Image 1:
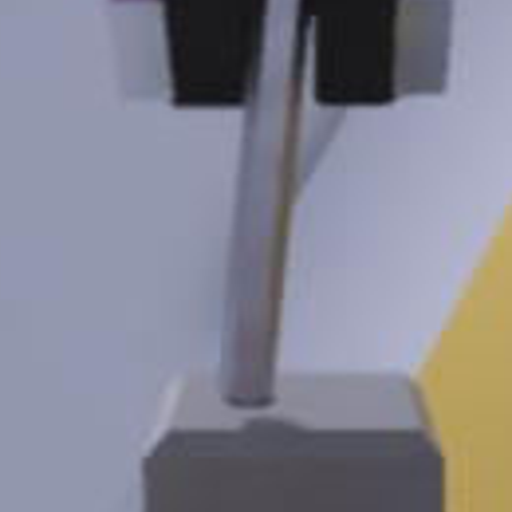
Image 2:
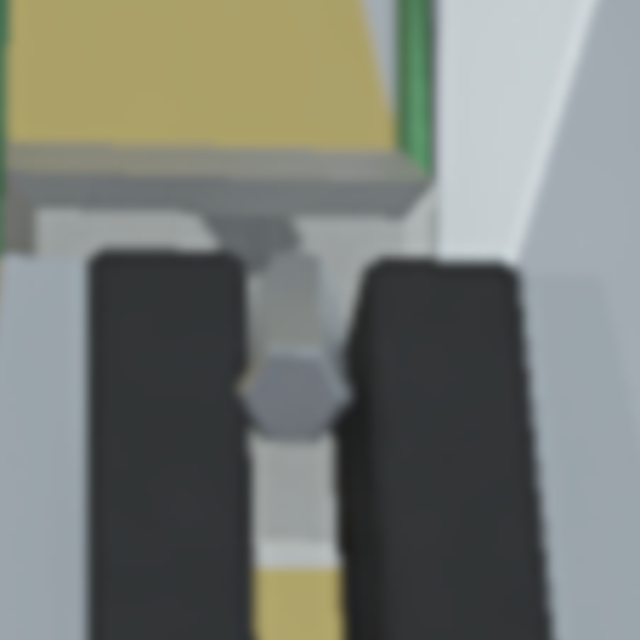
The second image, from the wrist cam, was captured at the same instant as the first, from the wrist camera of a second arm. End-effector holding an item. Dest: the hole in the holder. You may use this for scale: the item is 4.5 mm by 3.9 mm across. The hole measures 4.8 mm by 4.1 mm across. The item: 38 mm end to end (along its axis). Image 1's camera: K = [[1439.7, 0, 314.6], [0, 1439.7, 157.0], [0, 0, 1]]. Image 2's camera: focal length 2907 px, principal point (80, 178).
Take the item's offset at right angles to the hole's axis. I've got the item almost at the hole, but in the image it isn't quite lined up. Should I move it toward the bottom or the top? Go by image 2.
bottom
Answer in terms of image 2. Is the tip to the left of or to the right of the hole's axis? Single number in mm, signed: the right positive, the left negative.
0
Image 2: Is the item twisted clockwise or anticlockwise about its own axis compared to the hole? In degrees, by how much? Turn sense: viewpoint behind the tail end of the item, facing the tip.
Clockwise, 1°
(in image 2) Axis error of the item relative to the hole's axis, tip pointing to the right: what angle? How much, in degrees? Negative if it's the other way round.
6
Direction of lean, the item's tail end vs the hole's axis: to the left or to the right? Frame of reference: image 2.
Left
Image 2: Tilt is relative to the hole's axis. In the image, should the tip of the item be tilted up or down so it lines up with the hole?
up
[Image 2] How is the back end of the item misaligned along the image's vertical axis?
Tilted up
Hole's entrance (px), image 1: (250, 400)
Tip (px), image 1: (244, 396)
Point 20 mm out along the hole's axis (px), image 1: (250, 164)
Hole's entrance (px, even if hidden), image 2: (283, 371)
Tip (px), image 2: (296, 288)
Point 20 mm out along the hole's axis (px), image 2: (320, 455)
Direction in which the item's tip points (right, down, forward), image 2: [0.08, -0.08, 0.99]
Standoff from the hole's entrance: 2 mm
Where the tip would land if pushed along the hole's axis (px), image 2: (293, 283)
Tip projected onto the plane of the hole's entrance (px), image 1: (244, 416)
